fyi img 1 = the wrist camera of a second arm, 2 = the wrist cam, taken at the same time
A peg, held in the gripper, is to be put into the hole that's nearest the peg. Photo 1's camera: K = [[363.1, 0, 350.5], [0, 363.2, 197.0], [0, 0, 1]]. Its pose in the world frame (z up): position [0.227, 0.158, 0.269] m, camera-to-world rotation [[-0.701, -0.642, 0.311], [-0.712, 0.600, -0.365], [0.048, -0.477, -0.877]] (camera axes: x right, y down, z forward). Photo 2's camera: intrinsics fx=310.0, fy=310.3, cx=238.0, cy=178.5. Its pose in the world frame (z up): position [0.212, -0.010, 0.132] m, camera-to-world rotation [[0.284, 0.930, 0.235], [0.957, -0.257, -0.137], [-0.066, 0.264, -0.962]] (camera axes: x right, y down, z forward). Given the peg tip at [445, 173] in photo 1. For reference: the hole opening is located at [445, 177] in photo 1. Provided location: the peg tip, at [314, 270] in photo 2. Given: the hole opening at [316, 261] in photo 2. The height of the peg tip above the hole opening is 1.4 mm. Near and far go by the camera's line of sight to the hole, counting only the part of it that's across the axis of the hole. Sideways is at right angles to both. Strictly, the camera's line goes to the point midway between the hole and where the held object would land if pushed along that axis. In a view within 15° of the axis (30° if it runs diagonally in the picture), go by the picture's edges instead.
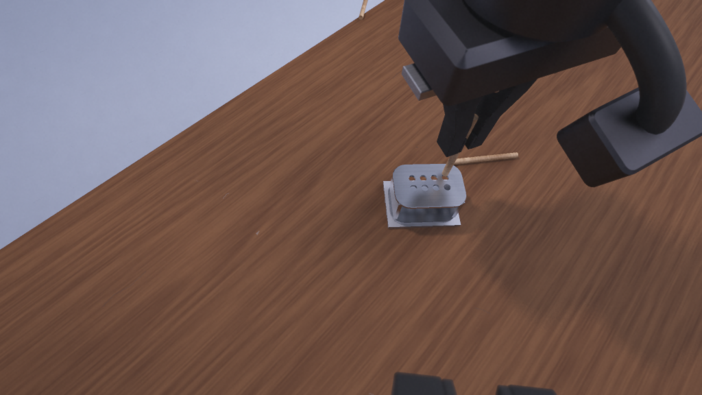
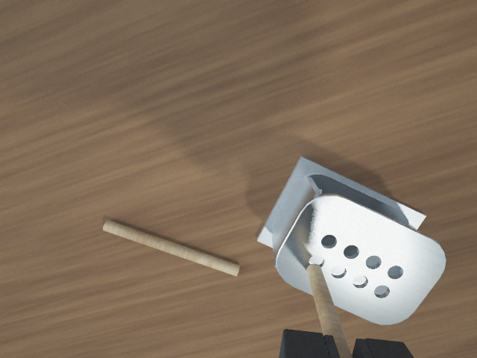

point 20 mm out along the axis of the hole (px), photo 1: [452, 163]
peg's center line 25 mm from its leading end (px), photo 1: [454, 154]
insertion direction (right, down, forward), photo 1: [-0.05, 0.48, 0.88]
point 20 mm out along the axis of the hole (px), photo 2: [328, 297]
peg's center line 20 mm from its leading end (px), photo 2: [325, 307]
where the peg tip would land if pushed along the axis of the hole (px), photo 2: [313, 268]
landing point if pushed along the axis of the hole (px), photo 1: [444, 174]

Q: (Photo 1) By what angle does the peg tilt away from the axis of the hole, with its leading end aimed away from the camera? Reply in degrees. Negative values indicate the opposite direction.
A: 0.0

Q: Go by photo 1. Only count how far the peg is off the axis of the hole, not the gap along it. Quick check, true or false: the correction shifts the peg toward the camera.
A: True

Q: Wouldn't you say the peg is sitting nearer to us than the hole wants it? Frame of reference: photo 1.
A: No

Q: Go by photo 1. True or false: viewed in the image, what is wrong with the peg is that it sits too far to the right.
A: False

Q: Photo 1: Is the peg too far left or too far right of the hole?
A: left
